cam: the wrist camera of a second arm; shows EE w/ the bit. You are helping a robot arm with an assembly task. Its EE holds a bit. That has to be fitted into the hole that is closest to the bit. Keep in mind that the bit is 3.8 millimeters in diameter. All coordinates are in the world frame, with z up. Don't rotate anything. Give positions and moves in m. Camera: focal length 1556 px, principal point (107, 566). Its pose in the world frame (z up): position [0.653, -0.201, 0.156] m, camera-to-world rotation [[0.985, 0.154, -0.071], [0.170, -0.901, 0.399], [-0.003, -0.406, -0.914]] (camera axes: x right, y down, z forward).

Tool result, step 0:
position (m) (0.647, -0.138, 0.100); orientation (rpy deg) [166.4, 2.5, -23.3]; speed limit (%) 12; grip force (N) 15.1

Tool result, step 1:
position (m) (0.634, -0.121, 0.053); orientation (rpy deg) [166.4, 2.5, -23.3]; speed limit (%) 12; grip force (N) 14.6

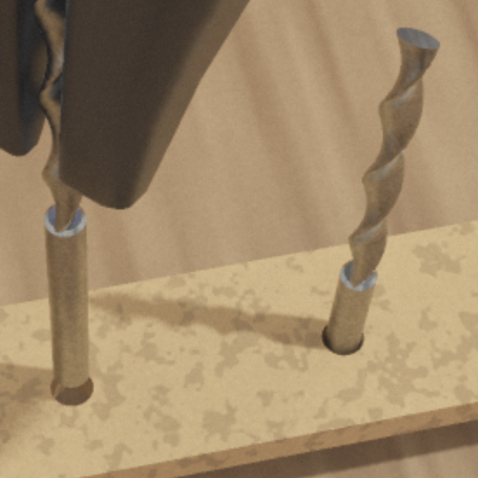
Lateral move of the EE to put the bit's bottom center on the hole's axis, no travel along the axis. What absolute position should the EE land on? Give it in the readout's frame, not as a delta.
(0.634, -0.121, 0.053)
